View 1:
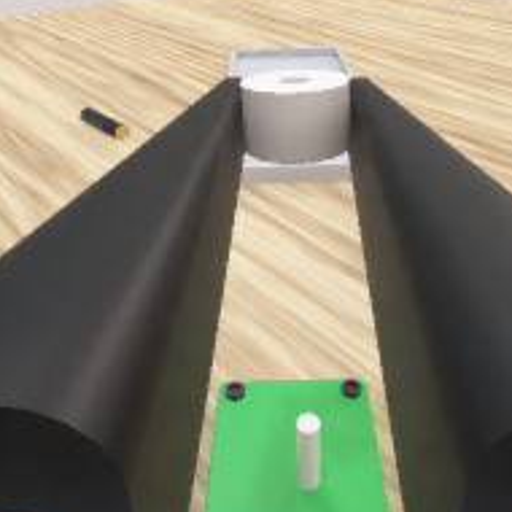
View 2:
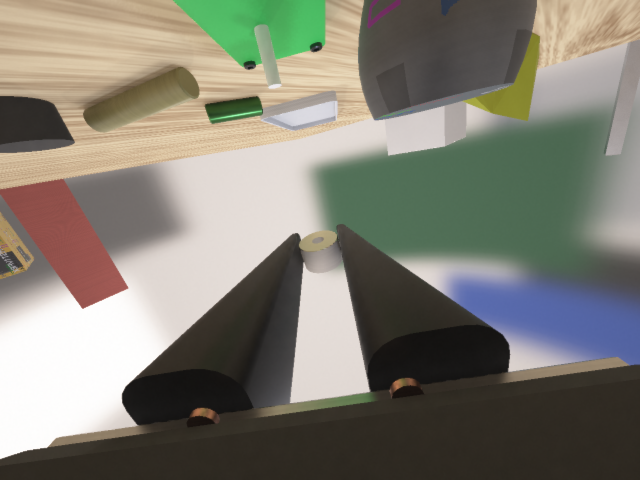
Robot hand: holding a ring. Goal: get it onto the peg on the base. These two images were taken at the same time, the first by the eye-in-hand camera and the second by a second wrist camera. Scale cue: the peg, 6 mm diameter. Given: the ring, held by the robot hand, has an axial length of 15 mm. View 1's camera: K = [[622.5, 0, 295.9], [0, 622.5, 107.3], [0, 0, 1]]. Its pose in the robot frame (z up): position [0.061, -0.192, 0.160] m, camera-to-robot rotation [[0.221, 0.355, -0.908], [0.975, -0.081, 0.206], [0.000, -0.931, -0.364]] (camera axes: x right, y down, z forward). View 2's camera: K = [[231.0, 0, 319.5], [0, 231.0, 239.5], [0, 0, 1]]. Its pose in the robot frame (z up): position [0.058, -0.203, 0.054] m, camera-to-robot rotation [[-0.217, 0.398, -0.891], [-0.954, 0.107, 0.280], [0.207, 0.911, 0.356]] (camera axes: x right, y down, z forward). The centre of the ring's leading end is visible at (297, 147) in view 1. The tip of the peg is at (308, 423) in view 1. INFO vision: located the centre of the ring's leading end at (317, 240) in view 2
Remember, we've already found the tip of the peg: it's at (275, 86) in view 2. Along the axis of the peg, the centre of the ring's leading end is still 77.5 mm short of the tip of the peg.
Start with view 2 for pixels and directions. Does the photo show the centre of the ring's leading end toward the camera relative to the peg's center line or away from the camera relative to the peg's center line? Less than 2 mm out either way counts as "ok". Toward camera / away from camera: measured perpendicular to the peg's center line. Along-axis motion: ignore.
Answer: away
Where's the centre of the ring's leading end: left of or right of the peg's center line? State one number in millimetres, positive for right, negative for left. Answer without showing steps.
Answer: 3.2
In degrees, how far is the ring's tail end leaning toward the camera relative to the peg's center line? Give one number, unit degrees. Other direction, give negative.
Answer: -7
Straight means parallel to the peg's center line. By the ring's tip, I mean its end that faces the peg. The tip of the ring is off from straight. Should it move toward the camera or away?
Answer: away
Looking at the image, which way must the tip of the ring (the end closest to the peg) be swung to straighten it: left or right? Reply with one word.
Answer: right
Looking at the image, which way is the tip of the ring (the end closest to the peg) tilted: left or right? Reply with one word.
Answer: left
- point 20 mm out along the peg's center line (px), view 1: (309, 363)
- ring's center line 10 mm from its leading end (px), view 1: (295, 103)
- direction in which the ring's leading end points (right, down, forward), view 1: [0.04, 0.97, 0.25]
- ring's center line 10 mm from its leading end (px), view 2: (322, 254)
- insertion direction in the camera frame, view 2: [-0.21, -0.91, -0.36]
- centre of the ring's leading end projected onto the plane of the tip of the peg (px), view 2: (282, 86)
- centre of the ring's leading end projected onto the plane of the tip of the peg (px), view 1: (297, 411)
